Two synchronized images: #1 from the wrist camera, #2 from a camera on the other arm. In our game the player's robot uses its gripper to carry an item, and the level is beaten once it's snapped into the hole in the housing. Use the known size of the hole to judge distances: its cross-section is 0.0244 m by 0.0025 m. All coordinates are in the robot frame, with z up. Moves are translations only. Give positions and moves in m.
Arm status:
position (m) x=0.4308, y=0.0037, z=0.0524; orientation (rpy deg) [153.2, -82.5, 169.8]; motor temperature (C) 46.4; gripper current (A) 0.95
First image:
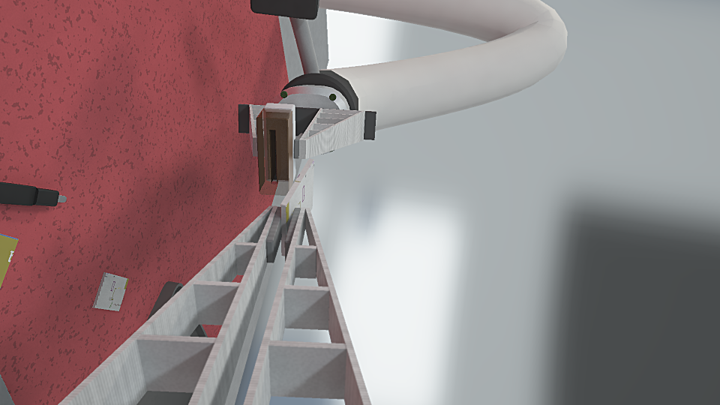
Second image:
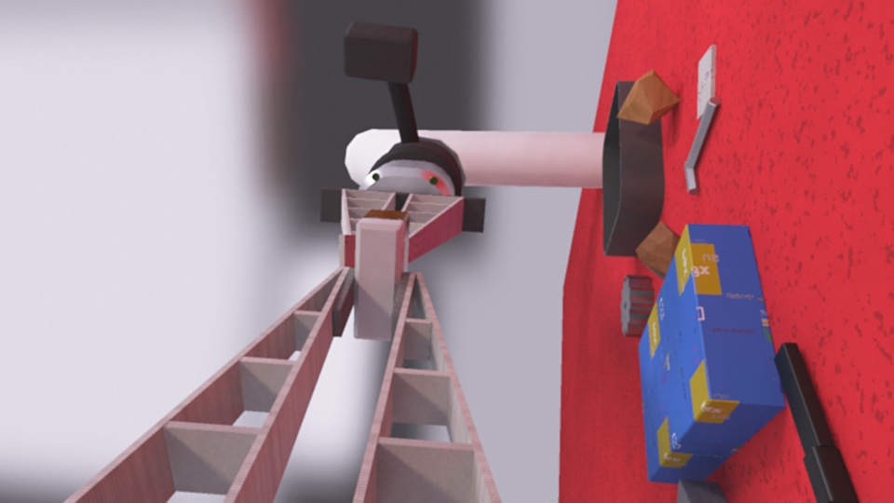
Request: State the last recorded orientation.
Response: [153.2, -82.5, 169.8]
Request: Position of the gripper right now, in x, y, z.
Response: x=0.4308, y=0.0037, z=0.0524
